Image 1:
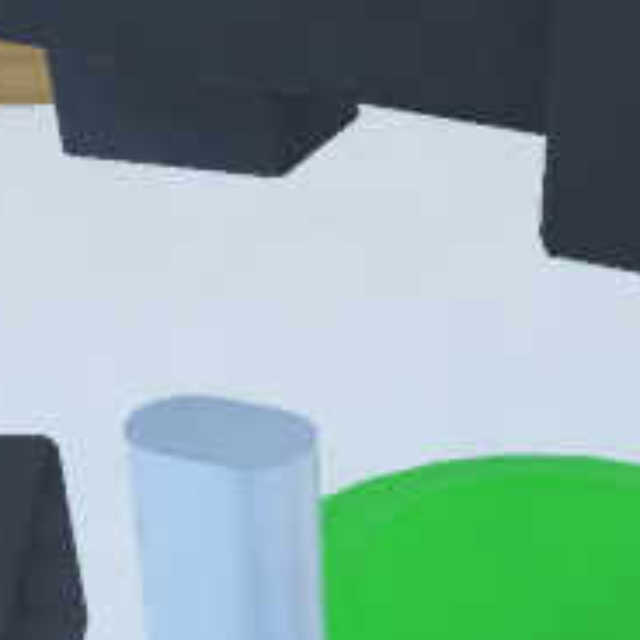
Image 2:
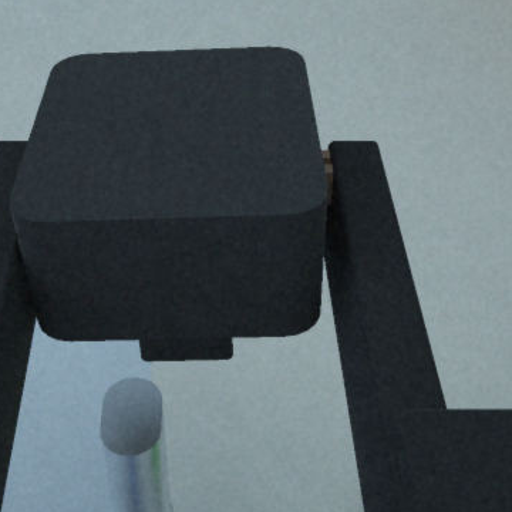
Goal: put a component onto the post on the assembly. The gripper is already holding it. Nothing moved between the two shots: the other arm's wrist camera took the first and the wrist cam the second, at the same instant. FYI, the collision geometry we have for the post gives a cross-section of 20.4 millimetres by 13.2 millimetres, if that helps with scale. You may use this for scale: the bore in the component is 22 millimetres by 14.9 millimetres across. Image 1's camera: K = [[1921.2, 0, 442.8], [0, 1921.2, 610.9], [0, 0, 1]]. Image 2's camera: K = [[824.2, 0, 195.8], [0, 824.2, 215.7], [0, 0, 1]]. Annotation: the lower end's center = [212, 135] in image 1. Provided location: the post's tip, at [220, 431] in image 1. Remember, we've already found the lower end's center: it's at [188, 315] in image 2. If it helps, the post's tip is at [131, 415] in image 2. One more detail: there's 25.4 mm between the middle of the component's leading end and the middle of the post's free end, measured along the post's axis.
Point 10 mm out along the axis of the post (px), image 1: [213, 340]
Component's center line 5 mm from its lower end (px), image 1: [206, 86]
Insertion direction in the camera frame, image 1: [0.00, 0.83, 0.55]
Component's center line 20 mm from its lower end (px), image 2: [182, 239]
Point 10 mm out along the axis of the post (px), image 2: [128, 386]
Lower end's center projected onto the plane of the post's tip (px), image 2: [191, 392]
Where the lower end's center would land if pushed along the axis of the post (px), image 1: [229, 367]
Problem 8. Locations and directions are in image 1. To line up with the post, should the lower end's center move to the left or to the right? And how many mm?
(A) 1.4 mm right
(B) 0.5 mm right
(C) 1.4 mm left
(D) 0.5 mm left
C
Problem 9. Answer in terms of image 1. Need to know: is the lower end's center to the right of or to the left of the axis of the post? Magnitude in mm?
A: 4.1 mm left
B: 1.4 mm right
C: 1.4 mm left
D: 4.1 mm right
B
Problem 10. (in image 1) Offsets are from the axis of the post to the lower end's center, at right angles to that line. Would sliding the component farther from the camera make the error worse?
Yes
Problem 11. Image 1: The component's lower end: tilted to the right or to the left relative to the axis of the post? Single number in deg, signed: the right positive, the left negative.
+3
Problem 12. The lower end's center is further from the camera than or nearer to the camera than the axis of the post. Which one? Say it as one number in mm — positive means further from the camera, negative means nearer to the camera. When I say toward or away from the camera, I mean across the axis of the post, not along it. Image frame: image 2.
+4.6
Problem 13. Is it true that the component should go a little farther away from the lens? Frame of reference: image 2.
No
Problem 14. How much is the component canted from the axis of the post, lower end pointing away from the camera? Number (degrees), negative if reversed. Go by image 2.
-3
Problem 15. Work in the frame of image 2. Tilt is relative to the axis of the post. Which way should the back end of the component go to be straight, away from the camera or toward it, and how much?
Toward the camera, 3 degrees.
